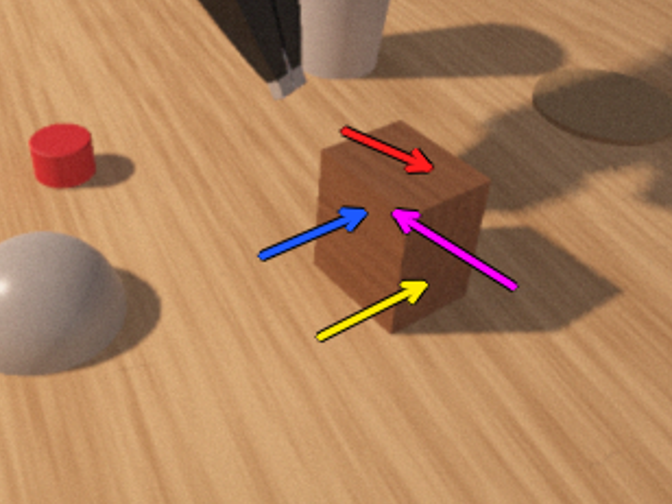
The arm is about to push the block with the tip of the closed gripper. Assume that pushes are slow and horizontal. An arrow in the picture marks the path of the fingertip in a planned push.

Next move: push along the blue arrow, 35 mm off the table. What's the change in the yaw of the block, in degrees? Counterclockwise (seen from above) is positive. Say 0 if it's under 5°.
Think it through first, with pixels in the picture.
The push goes from [262, 255] to [362, 212].
In the picture, it goes mostly right.
The center of mass is at [395, 224]. Projected to the push's height, it's at [396, 220].
The push's line passes above the center of mass.
Pushing right, above the center of mass, turns it clockwise.
Answer: -32
